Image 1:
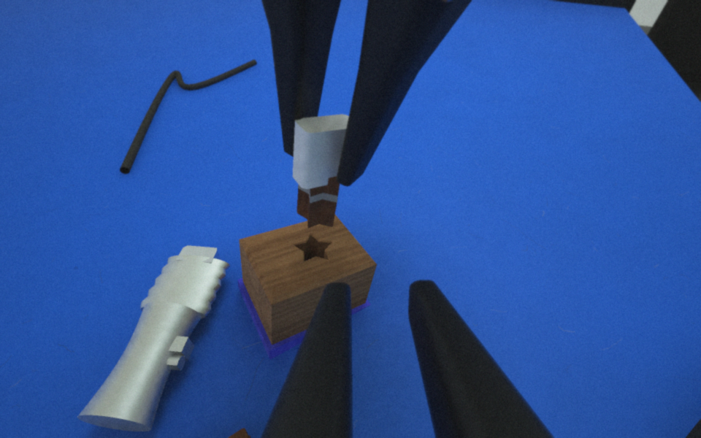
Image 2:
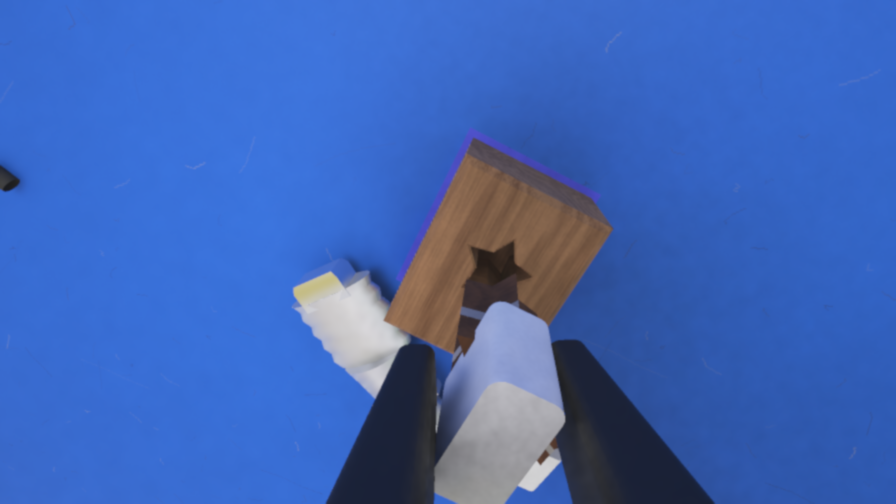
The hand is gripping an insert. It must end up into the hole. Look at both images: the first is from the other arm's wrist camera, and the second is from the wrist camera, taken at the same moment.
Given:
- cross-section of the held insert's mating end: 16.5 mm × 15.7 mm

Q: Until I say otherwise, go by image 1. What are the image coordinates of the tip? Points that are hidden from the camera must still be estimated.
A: (317, 216)

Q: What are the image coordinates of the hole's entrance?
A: (313, 247)

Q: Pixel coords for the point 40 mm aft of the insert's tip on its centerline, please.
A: (327, 125)

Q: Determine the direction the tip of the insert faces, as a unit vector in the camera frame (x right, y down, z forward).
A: [-0.15, 0.76, 0.63]

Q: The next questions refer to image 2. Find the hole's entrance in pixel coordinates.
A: (496, 271)

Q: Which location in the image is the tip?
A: (495, 305)

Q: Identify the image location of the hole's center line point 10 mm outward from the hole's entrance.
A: (495, 289)

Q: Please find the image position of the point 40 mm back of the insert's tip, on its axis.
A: (493, 446)

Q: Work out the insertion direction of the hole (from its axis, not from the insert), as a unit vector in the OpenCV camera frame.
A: [0.10, -0.35, 0.93]

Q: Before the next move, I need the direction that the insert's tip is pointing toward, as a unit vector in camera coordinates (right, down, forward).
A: [0.10, -0.35, 0.93]

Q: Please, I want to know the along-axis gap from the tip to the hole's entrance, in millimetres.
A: 18.0 mm

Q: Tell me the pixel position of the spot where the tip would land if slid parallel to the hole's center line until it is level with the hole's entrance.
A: (496, 271)

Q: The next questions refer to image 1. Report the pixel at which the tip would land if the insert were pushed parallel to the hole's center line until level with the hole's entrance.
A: (314, 247)

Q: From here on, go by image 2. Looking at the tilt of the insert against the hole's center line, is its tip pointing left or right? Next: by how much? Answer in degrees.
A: 0.0°

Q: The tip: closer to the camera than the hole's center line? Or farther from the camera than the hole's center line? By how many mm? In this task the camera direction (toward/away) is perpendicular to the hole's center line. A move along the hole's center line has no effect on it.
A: 0.0 mm

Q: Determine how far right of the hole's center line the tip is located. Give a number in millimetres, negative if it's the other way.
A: 0.0

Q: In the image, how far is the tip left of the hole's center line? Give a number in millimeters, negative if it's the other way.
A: 0.0

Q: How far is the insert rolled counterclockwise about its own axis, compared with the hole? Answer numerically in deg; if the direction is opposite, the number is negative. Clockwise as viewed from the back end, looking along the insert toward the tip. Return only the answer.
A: 0.0
